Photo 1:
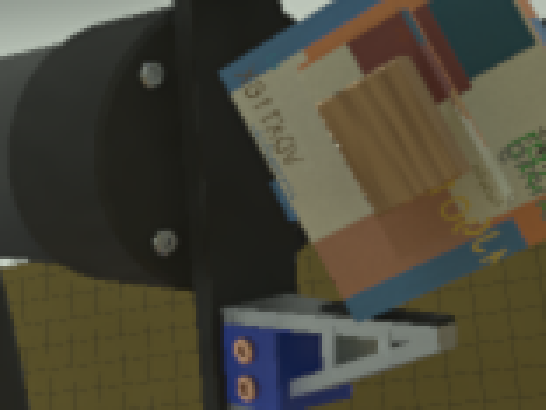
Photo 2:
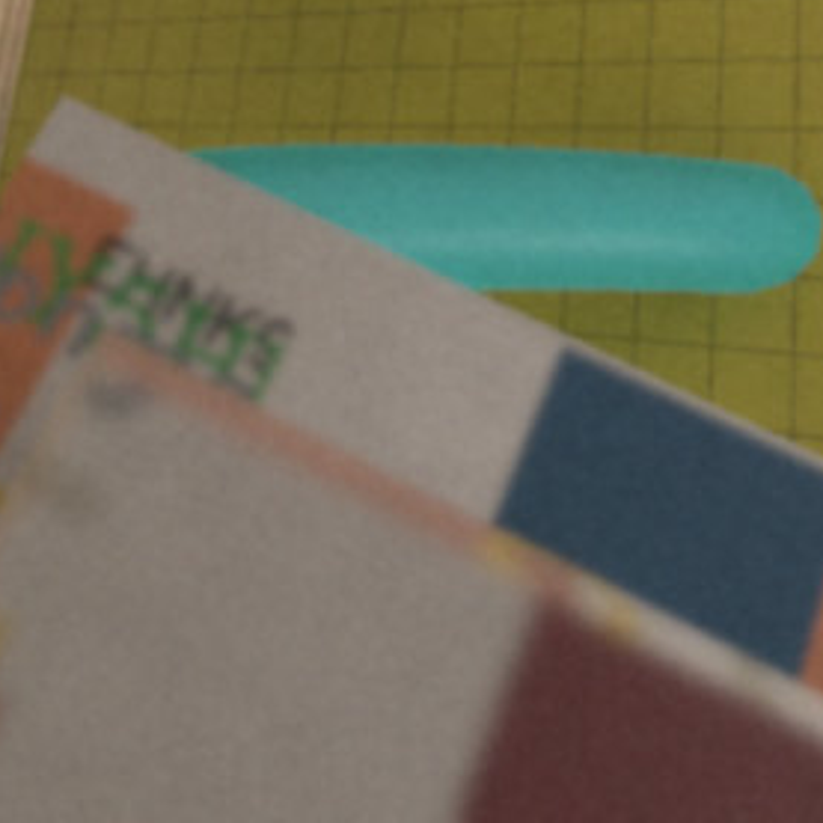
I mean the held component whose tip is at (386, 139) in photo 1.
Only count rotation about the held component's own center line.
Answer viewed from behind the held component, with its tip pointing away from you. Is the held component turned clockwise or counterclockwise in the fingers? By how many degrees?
24.4° clockwise

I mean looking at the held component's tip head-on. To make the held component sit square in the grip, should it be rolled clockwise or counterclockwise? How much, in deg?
24.4° clockwise

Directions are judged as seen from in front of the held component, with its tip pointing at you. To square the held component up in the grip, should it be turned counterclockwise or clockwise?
Clockwise
